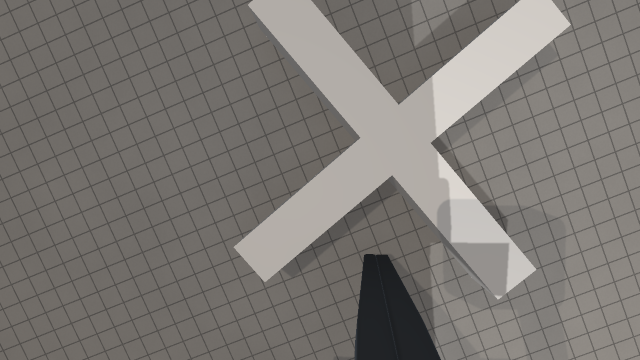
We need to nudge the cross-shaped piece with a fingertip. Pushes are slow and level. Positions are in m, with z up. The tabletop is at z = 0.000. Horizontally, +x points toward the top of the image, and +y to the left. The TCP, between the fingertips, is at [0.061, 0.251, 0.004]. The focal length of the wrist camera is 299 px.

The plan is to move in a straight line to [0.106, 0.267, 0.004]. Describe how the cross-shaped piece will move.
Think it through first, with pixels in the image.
The push goes from [374, 261] to [339, 166].
In the image, it goes mostly up.
The center of mass is at [389, 141].
The push's line passes left of the center of mass.
Pushing up, left of the center of mass, turns it clockwise.
Answer: It slides, and turns clockwise by about 15° (seen from above).
